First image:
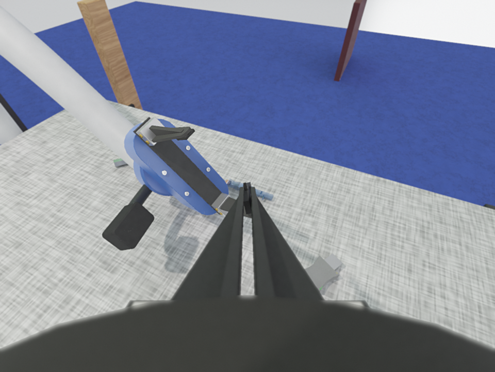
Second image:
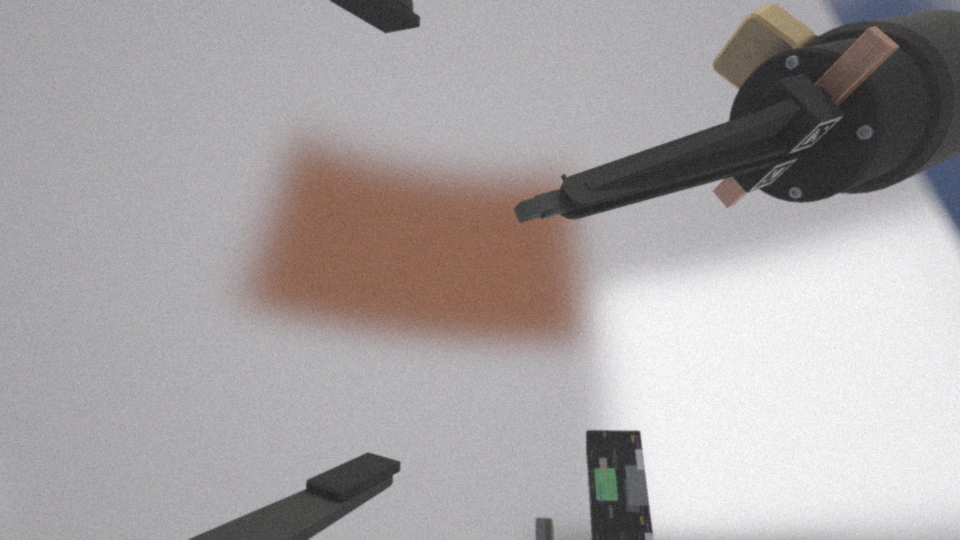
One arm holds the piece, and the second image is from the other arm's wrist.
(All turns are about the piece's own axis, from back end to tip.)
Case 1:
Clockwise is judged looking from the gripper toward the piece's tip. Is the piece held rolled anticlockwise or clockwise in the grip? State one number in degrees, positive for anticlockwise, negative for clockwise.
+12.4

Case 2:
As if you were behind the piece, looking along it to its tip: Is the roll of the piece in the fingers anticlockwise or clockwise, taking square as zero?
Anticlockwise
